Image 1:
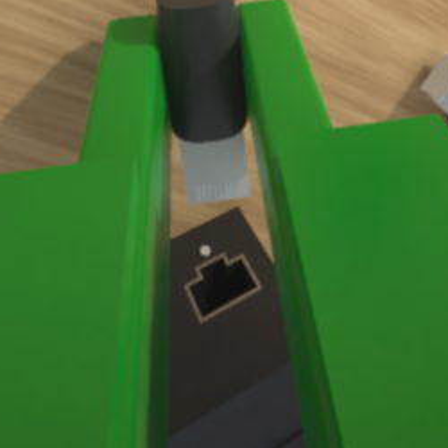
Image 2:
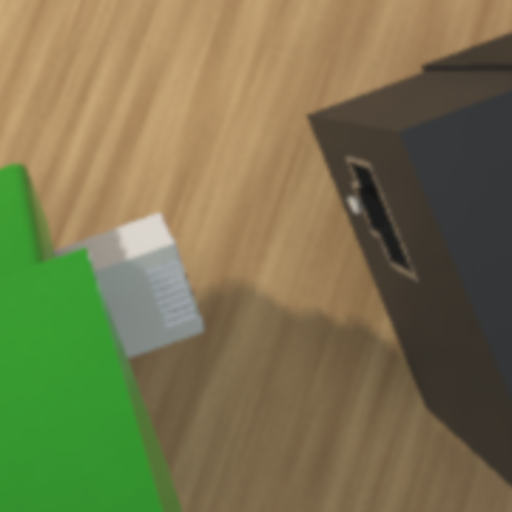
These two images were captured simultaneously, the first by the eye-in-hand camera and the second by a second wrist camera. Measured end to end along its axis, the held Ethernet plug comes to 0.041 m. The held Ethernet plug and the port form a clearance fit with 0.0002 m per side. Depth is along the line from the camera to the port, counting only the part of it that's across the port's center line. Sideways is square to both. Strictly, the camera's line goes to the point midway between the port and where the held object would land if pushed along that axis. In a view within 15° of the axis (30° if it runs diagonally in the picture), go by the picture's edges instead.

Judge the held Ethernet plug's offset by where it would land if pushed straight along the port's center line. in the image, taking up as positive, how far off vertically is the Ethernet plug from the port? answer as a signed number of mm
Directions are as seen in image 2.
+2 mm

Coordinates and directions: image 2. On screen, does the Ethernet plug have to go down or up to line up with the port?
Down

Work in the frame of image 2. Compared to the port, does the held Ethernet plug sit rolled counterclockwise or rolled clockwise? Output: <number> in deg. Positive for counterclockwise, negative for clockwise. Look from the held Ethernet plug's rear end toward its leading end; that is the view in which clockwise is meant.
-21
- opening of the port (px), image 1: [222, 286]
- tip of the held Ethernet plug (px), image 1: [218, 187]
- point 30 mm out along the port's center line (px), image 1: [205, 159]
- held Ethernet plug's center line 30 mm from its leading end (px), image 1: [200, 46]
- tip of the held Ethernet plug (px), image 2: [183, 270]
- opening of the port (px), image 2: [380, 215]
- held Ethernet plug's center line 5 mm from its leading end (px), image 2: [141, 285]
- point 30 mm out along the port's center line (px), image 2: [129, 307]
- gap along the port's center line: 23 mm
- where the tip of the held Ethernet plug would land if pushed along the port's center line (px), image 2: [374, 200]
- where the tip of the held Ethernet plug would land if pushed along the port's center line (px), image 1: [230, 282]
